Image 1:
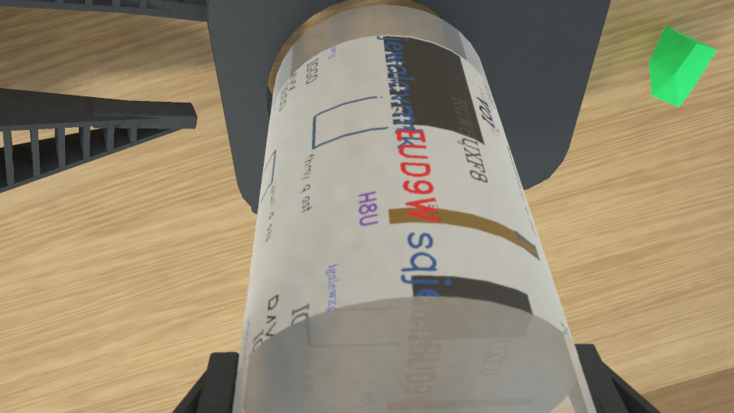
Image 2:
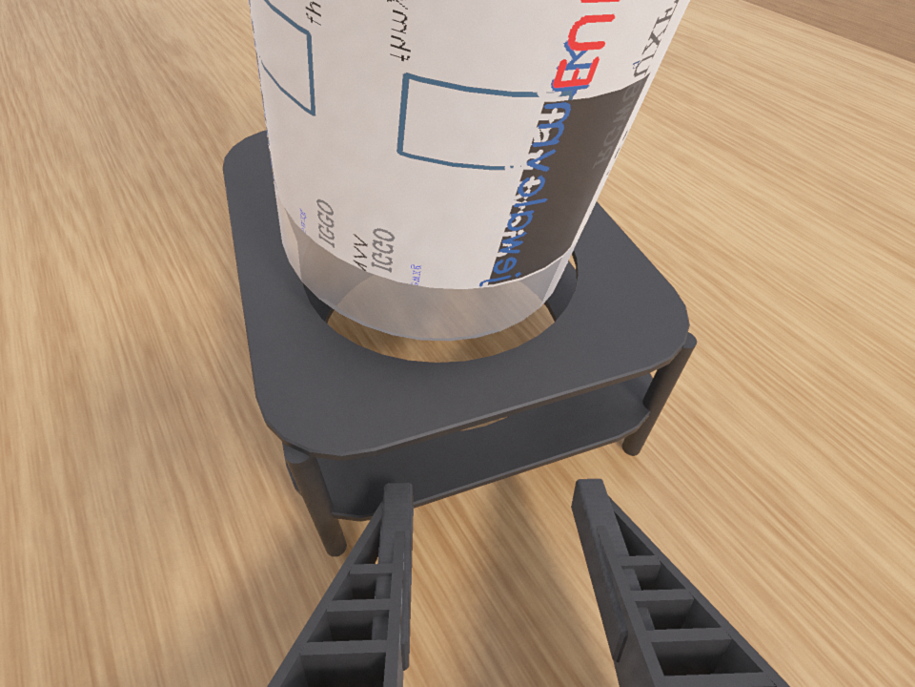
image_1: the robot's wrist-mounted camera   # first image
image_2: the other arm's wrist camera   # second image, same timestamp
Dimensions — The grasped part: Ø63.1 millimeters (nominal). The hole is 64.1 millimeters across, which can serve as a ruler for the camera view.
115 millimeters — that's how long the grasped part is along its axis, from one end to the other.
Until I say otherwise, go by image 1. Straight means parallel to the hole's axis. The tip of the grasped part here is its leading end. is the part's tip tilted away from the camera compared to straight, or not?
no

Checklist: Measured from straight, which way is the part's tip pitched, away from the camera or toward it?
The tip is pitched 2.7° toward the camera.

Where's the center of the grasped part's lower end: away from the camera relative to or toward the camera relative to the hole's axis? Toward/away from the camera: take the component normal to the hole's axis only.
Toward

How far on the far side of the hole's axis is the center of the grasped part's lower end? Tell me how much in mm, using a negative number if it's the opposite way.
-2.0

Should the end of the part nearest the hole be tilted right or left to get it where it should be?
left

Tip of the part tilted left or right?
Right

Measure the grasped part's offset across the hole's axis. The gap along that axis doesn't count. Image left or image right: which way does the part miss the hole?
Image right

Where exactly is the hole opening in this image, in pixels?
(370, 98)

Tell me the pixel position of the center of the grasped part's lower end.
(379, 101)

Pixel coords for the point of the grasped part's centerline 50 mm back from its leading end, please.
(391, 225)

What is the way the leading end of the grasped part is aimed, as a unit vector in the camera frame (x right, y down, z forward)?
[-0.04, -0.72, 0.69]

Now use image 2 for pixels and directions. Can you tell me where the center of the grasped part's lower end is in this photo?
(427, 231)

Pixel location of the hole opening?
(440, 256)

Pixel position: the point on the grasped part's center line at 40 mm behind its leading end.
(454, 56)

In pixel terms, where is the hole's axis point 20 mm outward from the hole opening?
(440, 181)

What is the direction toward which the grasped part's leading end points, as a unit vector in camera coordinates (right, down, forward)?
[-0.16, 0.57, 0.81]

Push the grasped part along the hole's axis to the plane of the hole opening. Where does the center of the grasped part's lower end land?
(427, 254)

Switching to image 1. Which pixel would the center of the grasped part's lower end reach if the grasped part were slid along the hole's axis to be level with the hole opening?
(375, 90)

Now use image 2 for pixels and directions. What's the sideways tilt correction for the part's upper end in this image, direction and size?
Left, 8.0°

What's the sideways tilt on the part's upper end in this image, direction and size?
Right, 8.0°
